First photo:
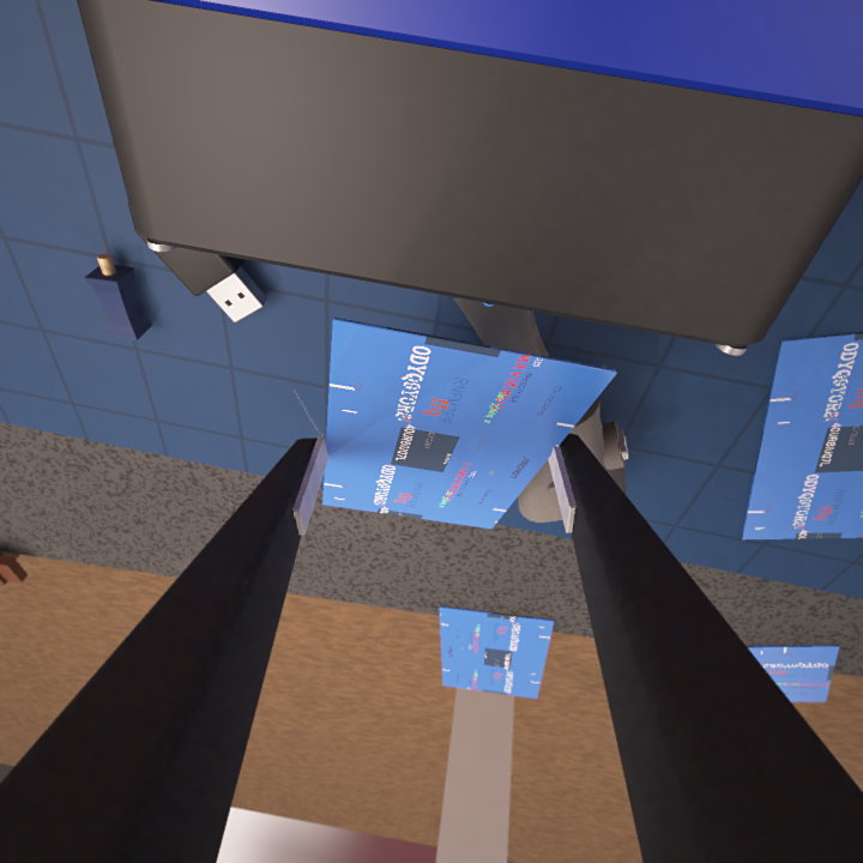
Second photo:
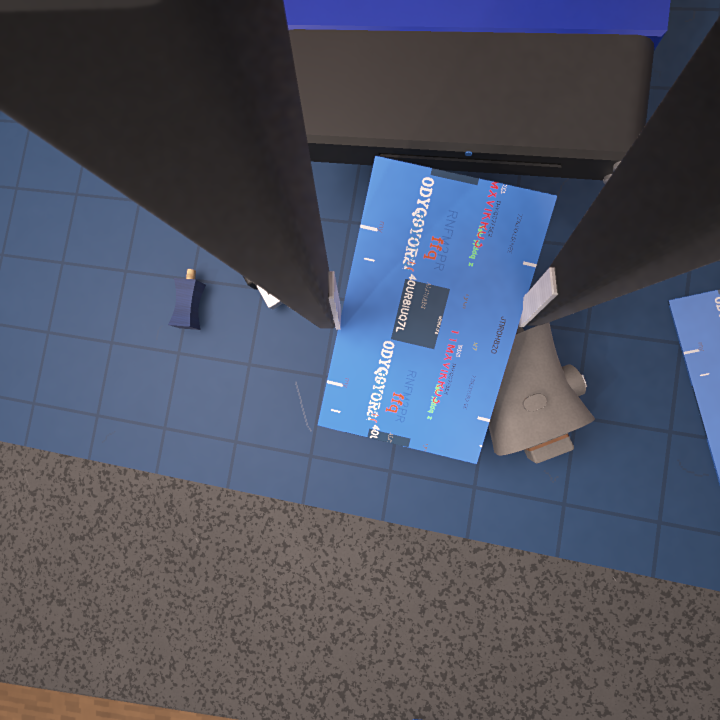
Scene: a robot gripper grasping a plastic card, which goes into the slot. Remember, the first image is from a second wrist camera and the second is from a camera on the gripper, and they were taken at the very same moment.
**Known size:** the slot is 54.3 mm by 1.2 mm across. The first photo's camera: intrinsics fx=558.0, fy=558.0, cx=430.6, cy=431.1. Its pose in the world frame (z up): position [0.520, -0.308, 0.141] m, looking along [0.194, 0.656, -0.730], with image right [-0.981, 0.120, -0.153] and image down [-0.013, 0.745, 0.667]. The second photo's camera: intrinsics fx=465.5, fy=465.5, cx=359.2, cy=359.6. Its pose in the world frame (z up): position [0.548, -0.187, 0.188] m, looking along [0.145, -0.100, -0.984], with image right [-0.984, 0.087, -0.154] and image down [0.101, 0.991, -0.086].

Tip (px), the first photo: [479, 345]
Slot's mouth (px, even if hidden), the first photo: [490, 290]
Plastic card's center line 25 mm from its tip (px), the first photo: [450, 415]
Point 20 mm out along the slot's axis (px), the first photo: [472, 377]
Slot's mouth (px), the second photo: [467, 159]
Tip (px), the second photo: [465, 175]
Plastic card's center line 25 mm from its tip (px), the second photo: [443, 261]
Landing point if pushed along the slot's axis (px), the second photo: [469, 149]
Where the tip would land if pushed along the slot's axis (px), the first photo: [487, 307]

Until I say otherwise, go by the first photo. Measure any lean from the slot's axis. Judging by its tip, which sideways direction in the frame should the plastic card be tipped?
Left

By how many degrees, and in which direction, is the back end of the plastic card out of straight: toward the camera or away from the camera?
15°, away from the camera

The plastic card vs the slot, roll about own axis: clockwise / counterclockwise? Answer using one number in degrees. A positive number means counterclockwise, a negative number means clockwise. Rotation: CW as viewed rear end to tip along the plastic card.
-7

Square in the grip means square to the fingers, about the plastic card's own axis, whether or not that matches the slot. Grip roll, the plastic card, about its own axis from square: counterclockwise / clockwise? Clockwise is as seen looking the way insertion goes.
Counterclockwise

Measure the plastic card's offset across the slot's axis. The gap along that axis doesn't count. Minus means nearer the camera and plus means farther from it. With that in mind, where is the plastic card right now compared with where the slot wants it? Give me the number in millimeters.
-6 mm

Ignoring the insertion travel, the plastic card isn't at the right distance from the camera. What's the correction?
Move it farther from the camera.

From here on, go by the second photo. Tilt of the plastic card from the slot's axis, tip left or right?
Right
